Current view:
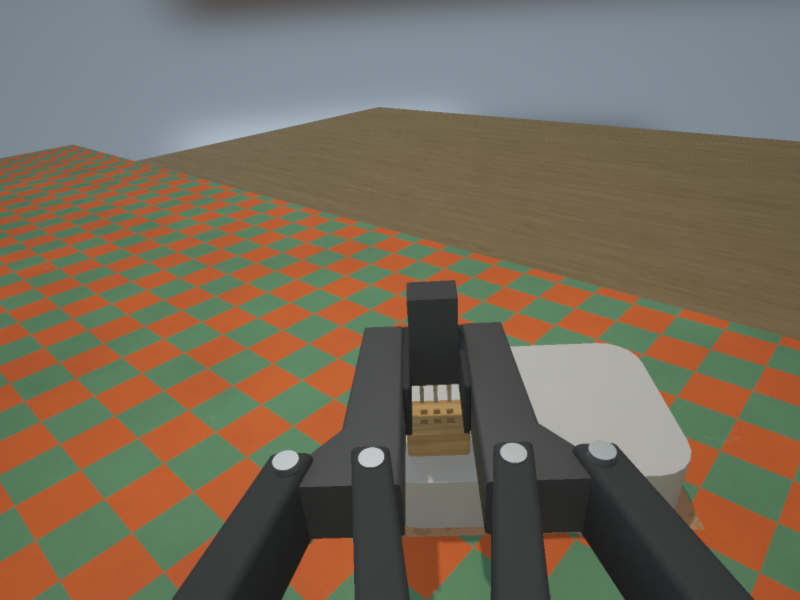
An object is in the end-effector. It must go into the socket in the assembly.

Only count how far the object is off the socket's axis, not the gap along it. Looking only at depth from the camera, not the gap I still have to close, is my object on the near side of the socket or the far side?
It's on the near side.
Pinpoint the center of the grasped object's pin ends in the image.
x=435, y=397
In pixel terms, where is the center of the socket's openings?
x=437, y=415
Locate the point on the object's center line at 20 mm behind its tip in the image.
x=433, y=334
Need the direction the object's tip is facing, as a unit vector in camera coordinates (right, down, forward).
[0.06, 0.85, 0.52]
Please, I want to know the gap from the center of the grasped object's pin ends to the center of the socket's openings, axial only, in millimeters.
7
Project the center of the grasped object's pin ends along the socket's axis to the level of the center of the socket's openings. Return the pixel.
x=436, y=418
